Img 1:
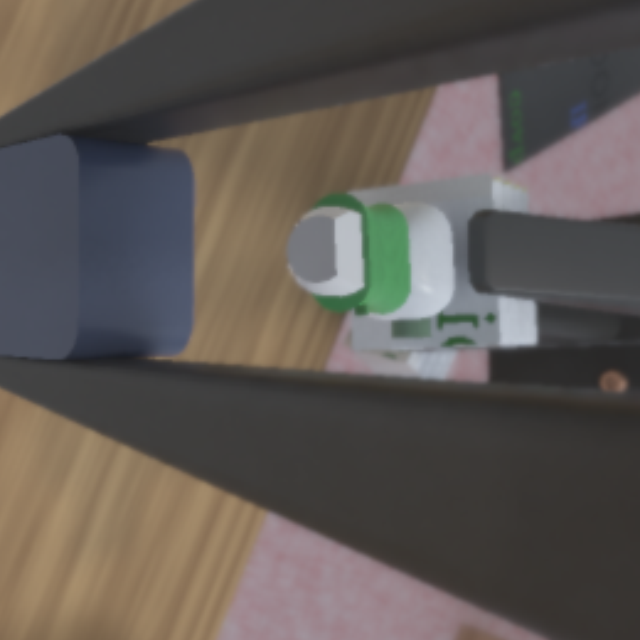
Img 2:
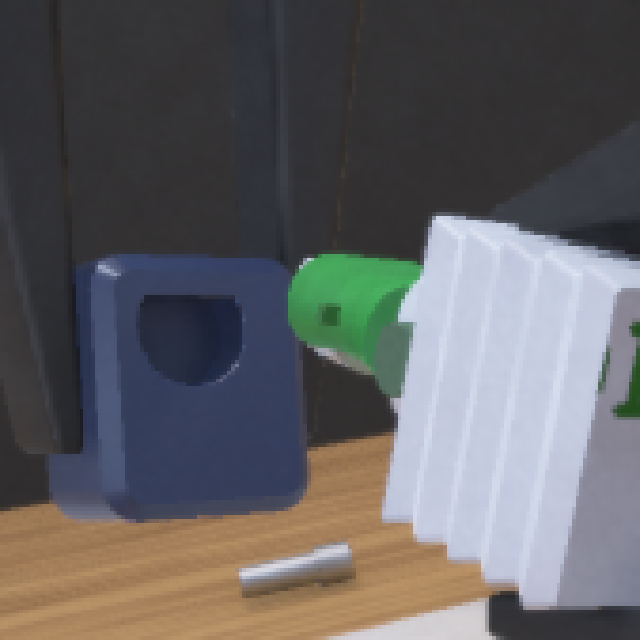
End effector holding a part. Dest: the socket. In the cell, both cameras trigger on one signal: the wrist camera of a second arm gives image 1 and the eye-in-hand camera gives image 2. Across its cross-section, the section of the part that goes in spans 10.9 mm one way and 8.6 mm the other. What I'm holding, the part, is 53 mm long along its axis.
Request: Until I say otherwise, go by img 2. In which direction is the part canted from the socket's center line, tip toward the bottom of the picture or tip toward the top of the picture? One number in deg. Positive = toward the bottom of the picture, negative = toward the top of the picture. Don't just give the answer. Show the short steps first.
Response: Tip at (334, 291)
30 mm back along its center line: (524, 371)
If it were straight, that would be at (536, 249)
The difference has a component of 117.4 px toward the bottom of the picture
At about 13.68 px/mm, that's 117.4 / 13.68 = 8.6 mm
Its tail end leans asin(8.6 / 30) = 17° that way, so its tip points toward the top of the picture
Answer: -17
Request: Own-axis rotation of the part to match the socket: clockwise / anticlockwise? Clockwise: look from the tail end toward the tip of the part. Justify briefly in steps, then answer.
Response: Across its tip, its midline runs from (329, 327) to (340, 255)
Matched to the socket, that would run from (331, 327) to (337, 255)
So it's rolled about 4° clockwise
Answer: anticlockwise
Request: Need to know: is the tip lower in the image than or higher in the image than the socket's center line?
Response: higher
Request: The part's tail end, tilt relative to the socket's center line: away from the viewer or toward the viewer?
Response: toward
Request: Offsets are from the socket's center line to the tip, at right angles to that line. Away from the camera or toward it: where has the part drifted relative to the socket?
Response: Away from it
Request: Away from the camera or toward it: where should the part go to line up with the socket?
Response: Toward it
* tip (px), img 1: (317, 249)
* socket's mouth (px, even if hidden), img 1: (160, 268)
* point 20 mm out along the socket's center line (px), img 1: (290, 272)
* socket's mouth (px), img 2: (193, 329)
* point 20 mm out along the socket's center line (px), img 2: (289, 310)
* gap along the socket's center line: 23.1 mm
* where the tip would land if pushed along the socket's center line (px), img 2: (219, 315)
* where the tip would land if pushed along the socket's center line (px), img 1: (168, 241)
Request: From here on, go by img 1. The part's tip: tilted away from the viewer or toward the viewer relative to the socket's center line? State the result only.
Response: toward
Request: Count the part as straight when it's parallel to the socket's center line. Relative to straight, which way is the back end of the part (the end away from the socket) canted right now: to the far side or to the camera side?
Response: Far side
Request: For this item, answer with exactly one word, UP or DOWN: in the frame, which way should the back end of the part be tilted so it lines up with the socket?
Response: UP
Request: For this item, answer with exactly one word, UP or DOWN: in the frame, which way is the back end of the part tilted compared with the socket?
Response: DOWN
